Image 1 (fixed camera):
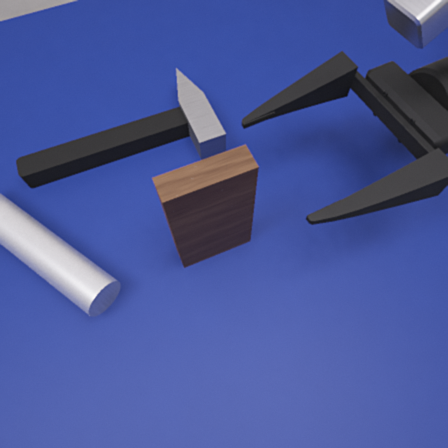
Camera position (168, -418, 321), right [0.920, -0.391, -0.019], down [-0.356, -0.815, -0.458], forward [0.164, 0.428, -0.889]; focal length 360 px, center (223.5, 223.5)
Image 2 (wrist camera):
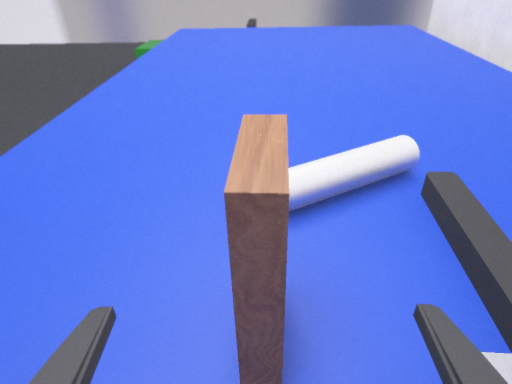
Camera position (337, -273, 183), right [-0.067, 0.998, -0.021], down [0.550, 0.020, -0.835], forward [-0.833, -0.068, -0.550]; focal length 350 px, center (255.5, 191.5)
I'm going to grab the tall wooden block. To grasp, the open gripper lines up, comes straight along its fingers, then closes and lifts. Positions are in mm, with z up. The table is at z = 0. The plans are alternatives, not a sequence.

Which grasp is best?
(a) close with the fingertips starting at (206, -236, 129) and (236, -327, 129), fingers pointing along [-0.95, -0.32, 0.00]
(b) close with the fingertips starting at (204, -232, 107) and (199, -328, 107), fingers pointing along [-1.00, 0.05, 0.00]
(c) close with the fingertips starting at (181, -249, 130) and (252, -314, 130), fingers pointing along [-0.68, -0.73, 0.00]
(b)

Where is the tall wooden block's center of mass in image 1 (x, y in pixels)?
(210, 215)

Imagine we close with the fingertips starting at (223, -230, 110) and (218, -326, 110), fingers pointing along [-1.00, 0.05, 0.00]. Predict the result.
It's held firmly, and lifts cleanly.

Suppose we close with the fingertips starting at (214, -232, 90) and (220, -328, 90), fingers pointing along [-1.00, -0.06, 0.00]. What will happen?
It's held firmly, and lifts cleanly.

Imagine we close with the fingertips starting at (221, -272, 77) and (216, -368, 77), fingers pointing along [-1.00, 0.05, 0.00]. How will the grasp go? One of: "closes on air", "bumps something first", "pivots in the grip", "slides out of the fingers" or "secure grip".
bumps something first

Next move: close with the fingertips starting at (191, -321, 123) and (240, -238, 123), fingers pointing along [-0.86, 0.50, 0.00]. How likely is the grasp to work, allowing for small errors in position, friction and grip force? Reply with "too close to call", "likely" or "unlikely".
too close to call
